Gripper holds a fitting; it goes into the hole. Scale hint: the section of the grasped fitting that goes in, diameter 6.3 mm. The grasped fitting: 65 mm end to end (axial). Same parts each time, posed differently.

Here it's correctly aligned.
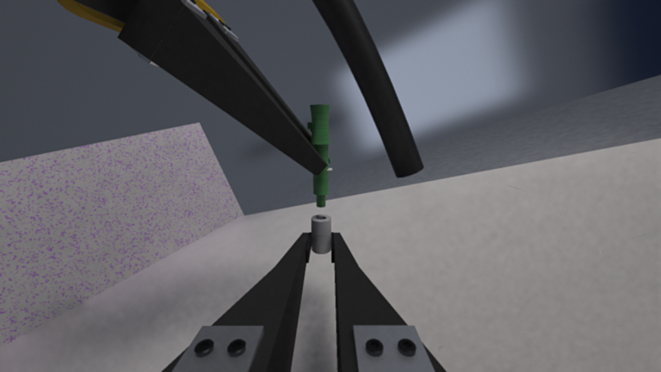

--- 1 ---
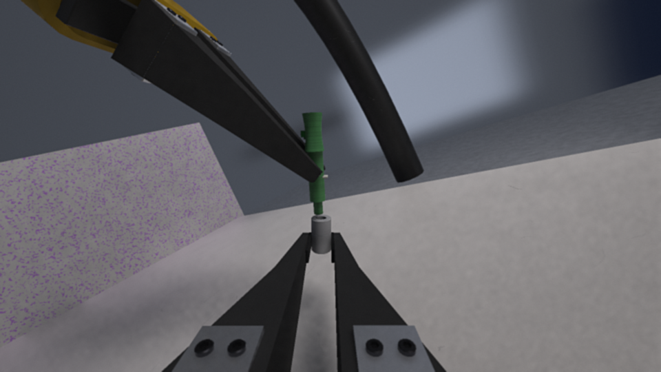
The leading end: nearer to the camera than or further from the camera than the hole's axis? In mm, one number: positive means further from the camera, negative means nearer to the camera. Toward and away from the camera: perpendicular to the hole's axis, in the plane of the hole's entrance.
-2
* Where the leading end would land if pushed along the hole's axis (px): (318,218)

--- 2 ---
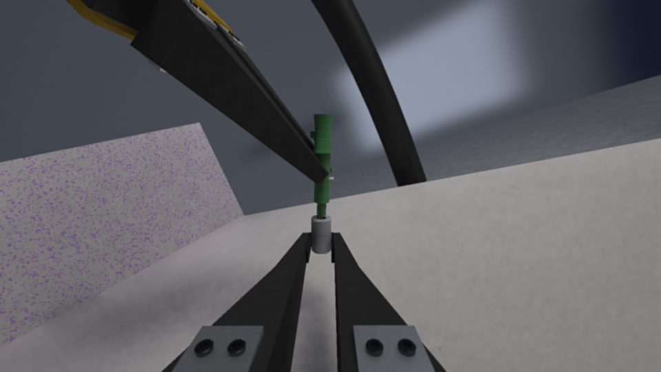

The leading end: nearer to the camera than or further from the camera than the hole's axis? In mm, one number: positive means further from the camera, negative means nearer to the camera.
-1
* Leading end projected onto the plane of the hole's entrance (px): (321,218)

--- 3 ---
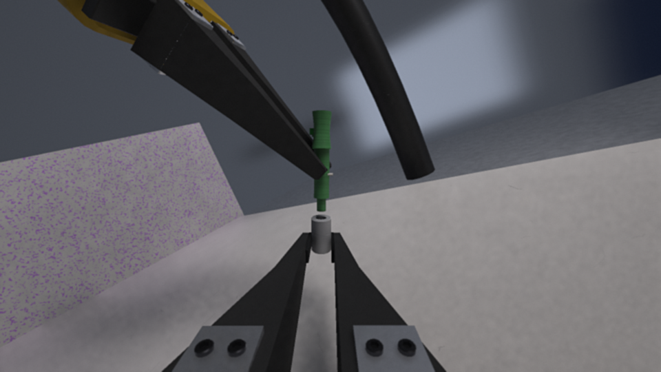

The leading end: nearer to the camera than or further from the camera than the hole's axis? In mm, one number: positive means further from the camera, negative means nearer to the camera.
0
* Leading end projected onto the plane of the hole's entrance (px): (321,217)

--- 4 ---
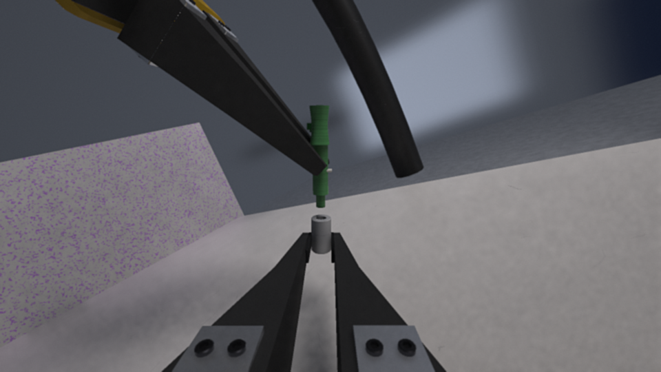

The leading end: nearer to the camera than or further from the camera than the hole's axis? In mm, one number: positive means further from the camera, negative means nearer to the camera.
0
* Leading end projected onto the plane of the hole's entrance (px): (320,217)

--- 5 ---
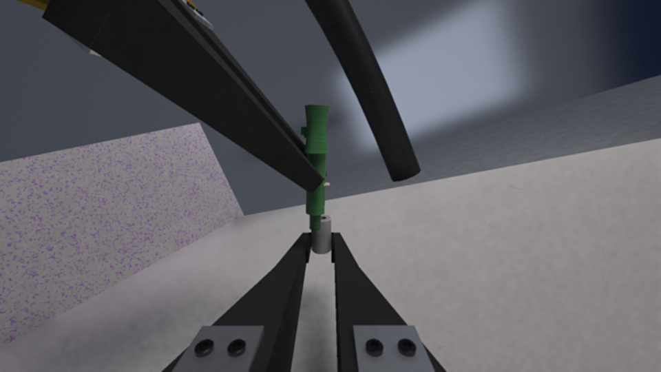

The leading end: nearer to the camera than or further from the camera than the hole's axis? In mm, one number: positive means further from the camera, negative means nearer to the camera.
-32
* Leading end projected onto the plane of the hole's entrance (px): (315,237)

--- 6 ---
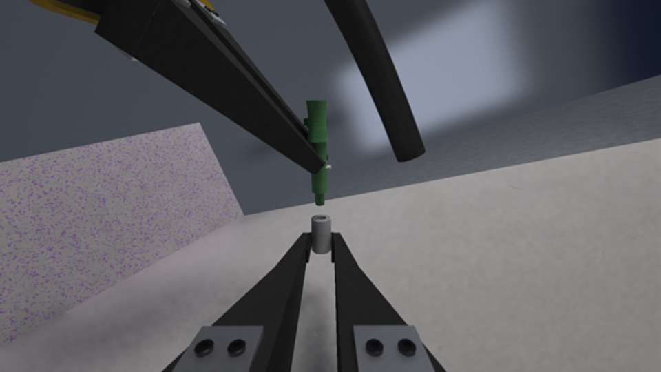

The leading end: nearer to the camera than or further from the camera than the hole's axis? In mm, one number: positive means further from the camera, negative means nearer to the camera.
-3
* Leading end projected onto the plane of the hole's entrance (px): (320,219)

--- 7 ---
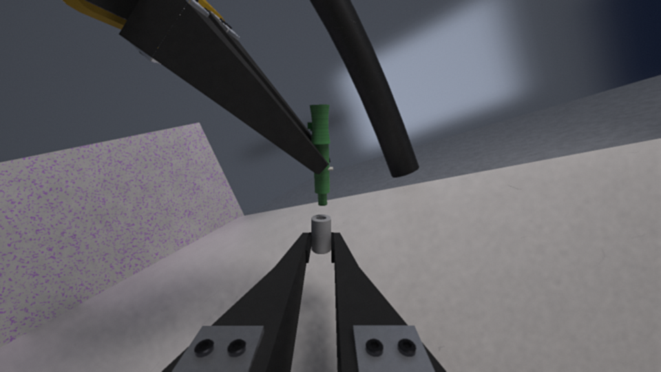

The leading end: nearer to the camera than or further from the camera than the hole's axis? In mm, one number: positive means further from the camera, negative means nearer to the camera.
2
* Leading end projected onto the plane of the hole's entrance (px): (322,216)
